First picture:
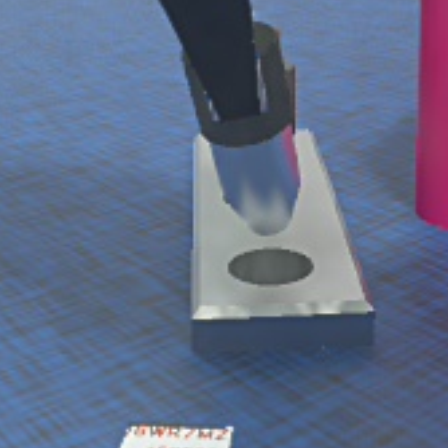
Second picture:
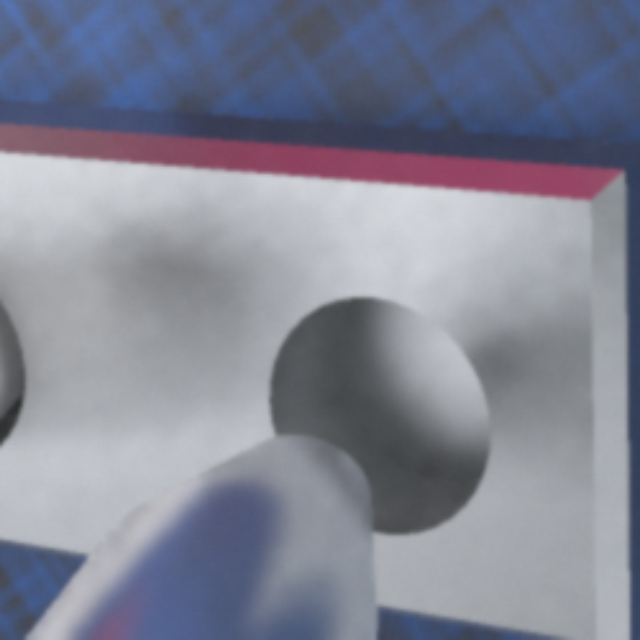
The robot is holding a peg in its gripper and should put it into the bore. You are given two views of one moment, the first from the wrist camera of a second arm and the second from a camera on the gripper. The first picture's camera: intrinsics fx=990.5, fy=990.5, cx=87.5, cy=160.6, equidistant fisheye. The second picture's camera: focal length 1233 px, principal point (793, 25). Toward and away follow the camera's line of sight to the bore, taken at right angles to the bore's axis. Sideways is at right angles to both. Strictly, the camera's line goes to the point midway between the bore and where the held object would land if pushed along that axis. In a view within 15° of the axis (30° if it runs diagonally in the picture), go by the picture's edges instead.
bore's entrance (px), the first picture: (270, 266)
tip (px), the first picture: (270, 222)
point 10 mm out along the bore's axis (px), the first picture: (270, 226)
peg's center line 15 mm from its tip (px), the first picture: (257, 167)
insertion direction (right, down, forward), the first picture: [0.08, 0.94, 0.32]
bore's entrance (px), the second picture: (377, 417)
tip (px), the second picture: (302, 493)
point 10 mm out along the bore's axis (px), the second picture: (298, 477)
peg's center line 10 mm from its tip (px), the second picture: (239, 599)
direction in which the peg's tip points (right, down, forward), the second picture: [0.02, -0.31, 0.95]
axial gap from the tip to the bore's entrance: 11.7 mm
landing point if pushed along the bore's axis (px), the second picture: (394, 421)
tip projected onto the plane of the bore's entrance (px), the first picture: (270, 269)
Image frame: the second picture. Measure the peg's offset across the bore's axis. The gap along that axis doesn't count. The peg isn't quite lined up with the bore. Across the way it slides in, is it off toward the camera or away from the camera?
toward
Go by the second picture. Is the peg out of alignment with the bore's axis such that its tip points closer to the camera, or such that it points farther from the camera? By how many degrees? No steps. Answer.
4 deg farther
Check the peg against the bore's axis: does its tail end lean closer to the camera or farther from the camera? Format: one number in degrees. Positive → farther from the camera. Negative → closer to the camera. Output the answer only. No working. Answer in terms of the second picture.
-4
